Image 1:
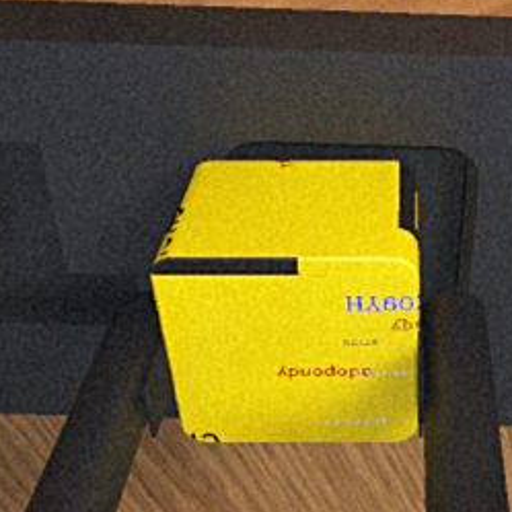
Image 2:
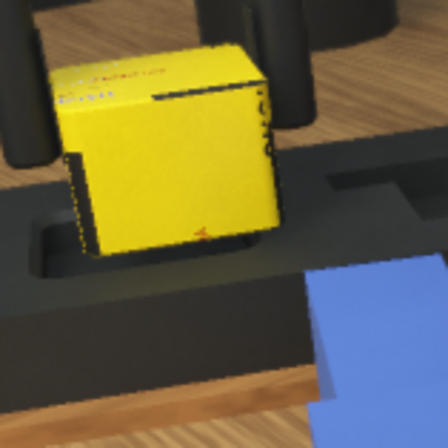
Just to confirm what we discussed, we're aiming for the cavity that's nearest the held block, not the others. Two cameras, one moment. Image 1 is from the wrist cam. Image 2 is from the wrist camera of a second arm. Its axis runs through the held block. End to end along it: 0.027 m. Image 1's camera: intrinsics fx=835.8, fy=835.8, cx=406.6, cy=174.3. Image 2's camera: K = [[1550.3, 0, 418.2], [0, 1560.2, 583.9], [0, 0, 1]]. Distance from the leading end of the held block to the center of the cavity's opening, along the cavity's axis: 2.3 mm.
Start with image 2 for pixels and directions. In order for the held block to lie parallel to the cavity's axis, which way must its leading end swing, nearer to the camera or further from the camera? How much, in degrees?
0°

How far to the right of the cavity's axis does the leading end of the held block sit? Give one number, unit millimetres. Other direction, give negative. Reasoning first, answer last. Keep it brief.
Leading end at (177, 215), cavity at (141, 230)
Gap along the axis ≈ 2.3 mm
Pushed straight in, it lands at (178, 226)
Its miss has a component of 37.4 px to the right
Scale that way ≈ 4.99 px/mm
Offset = 37.4 / 4.99 = 7.5 mm
So: 7.5

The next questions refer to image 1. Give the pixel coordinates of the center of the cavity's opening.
(351, 248)

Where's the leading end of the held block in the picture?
(309, 251)

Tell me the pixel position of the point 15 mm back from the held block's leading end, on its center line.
(300, 305)

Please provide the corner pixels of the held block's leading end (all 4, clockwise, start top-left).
(191, 162), (413, 162), (413, 329), (218, 329)

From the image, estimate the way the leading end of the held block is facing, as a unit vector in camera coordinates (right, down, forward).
[0.00, -0.53, 0.85]

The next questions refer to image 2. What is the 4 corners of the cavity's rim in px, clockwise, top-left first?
(39, 216), (231, 188), (254, 245), (39, 278)

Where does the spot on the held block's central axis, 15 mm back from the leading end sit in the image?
(164, 140)

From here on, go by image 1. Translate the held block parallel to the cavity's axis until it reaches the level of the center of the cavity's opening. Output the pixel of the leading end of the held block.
(310, 243)

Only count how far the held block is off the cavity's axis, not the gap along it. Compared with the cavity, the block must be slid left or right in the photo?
Right

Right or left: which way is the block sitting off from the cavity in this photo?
left
